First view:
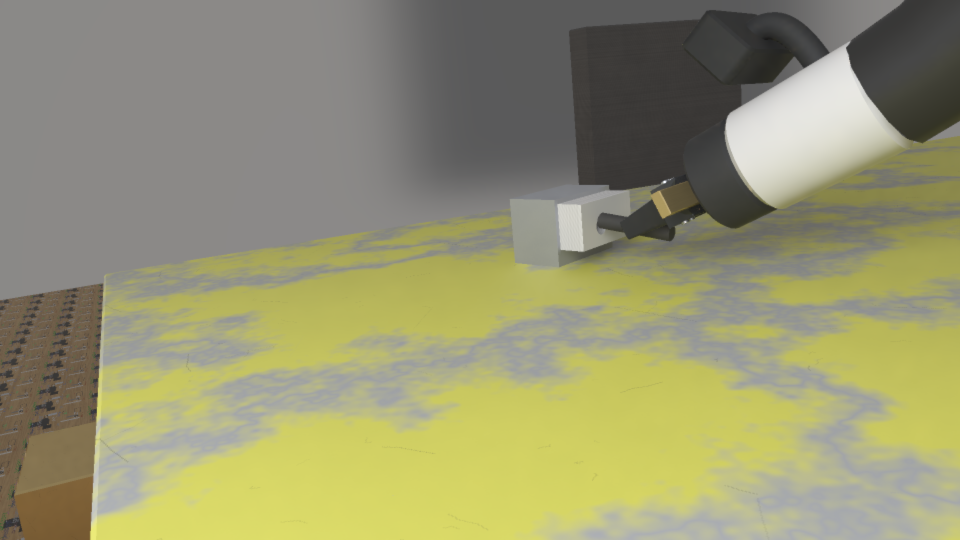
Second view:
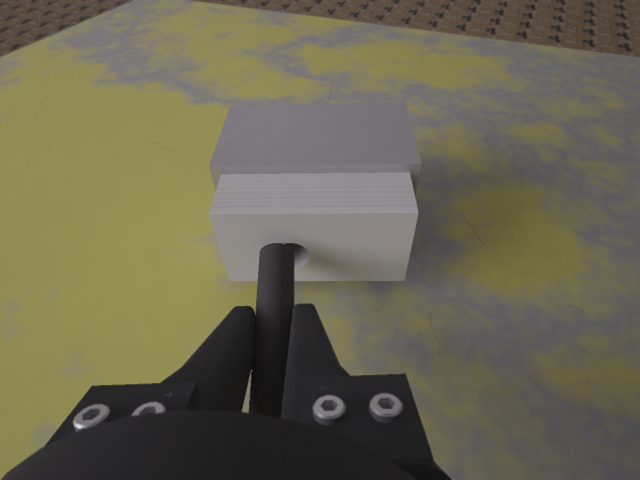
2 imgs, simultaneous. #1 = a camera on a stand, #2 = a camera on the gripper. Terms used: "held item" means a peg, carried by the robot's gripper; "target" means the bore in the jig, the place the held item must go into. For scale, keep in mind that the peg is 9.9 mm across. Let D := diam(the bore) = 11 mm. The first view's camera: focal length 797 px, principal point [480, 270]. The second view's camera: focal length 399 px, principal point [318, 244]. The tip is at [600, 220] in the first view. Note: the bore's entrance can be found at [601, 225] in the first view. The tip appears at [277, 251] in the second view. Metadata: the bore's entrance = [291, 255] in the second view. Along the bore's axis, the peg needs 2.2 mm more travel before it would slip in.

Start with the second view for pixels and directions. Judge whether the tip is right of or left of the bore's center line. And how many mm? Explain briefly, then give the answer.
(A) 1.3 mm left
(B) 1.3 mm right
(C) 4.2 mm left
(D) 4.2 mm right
Tip at [277, 251], bore at [291, 255]
Gap along the axis ≈ 2.2 mm
Pushed straight in, it lands at [277, 245]
Its miss has a component of 14.3 px left
Scale that way ≈ 3.44 px/mm
Offset = 14.3 / 3.44 = 4.2 mm
Answer: C
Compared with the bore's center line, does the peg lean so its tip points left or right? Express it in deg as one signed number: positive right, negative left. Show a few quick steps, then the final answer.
Tip at [277, 251]
30 mm back along its center line: [273, 354]
If it were straight, that would be at [265, 347]
The difference has a component of 8.7 px right
At about 4.23 px/mm, that's 8.7 / 4.23 = 2.1 mm
Its back end leans asin(2.1 / 30) = 4° that way, so its tip points left
Answer: -4
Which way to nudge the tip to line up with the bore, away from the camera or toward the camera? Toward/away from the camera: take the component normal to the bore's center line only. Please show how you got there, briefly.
The second view: tip at [277, 251], bore at [291, 255]
The first view: tip at [600, 220], bore at [601, 225]
Let g be the gap along the axis, d the offset away from the second view's camera, and s the offset to the right in the second view
s ≈ -4.2 mm
In the second view it looks -0.8 mm out along the axis: 0.75 g + 0.66 d + 0.02 s = -0.8
In the first view it looks -3.4 mm across the axis (down is positive): 1.0 d - 0.05 s = -3.4
Solving: g = 2.2 mm, d = -3.6 mm
Answer: away
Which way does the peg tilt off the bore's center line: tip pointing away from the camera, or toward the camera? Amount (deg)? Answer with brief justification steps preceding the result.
If it were straight, the peg would be seen about 49° from end-on
It's seen about 55° from end-on
Its back end leans 55 - 49 = 6° away from the camera, so its tip points toward the camera
Answer: toward, 6°
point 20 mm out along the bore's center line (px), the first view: [628, 227]
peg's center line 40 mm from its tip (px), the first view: [659, 230]
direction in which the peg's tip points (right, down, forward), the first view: [-0.78, -0.20, 0.60]
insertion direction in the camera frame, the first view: [-0.74, -0.08, 0.67]
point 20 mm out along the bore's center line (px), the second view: [285, 313]
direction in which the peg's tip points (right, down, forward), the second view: [-0.03, -0.81, 0.58]
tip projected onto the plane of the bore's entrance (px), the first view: [597, 220]
